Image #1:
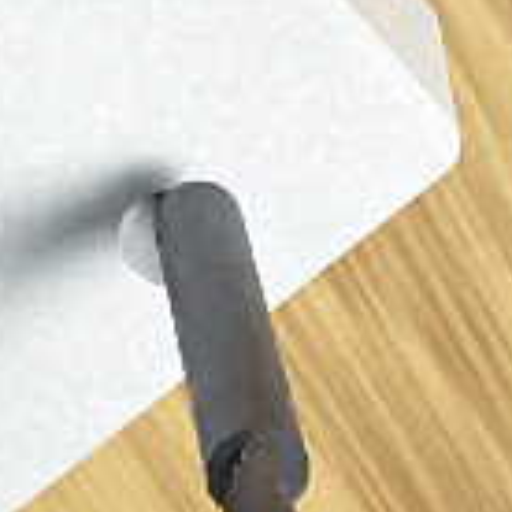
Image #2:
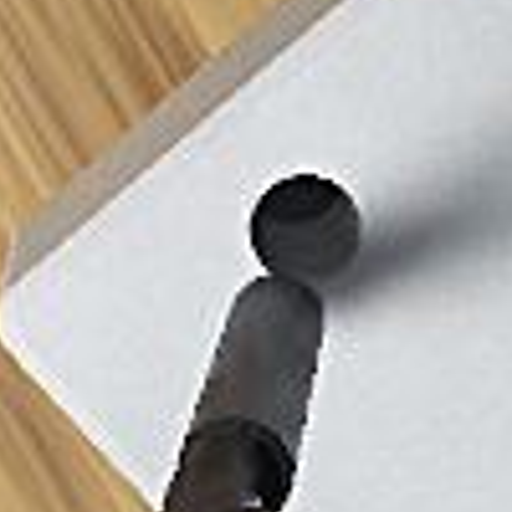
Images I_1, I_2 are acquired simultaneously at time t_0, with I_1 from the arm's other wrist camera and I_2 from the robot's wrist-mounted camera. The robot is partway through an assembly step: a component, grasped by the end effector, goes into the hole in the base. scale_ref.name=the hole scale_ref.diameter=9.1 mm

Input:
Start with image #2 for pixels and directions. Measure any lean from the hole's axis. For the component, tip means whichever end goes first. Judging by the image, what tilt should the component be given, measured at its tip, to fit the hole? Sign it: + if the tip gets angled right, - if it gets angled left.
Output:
-6°

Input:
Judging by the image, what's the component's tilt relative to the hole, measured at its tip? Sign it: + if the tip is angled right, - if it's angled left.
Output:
6°

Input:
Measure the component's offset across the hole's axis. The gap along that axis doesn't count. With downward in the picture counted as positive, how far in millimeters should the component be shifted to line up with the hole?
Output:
-5 mm

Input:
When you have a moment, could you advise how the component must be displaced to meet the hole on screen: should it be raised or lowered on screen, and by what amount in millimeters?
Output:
Raised, 5 mm

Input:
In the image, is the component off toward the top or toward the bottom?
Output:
Bottom

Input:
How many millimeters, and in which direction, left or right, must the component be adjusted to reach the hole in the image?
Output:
3 mm, right

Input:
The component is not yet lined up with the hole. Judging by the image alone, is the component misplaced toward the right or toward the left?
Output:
Toward the left

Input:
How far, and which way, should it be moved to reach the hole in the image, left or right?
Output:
3 mm right
